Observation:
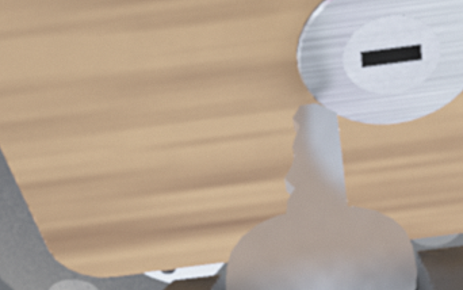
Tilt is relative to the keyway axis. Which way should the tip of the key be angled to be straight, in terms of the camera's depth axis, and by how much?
Toward the camera, 8°

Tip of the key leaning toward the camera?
No

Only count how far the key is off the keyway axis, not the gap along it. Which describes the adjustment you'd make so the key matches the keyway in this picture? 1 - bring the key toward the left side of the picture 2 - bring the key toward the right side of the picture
2

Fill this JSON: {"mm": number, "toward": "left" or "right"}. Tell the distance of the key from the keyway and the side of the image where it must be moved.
{"mm": 13.0, "toward": "right"}

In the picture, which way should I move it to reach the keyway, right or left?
right

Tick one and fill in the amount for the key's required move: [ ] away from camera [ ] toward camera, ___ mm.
Toward camera, 6.6 mm
